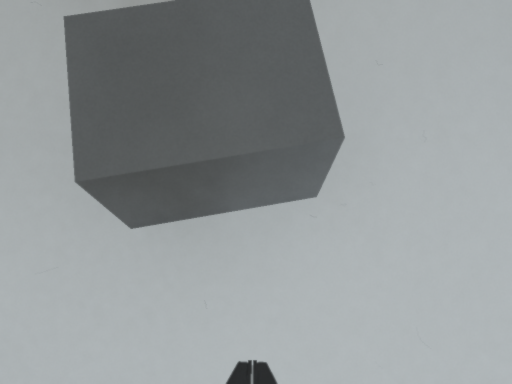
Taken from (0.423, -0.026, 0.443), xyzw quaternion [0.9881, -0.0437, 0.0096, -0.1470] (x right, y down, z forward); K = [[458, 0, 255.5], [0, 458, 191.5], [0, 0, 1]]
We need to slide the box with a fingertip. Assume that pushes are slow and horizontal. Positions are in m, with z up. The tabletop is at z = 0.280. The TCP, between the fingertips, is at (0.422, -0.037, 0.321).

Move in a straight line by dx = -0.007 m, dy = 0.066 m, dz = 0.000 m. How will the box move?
It slides along with almost no turn.

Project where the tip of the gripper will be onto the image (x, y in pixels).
(209, 138)

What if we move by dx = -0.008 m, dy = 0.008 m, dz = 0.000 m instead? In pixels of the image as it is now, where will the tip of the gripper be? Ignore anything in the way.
(217, 346)
